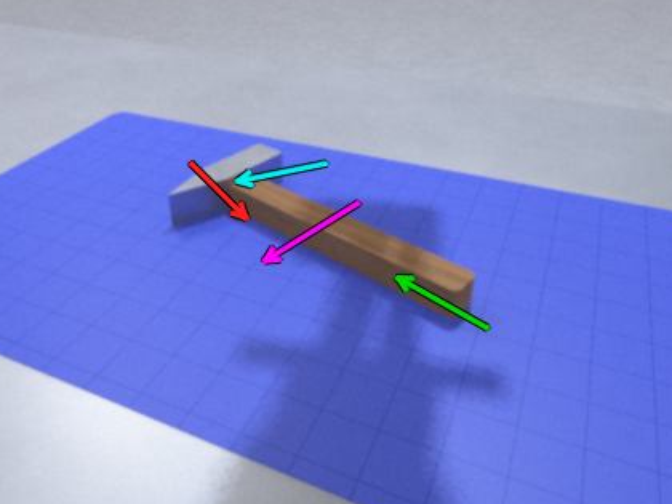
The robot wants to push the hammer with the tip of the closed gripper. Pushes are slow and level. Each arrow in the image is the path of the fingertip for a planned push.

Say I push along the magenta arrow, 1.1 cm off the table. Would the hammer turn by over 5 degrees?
Yes
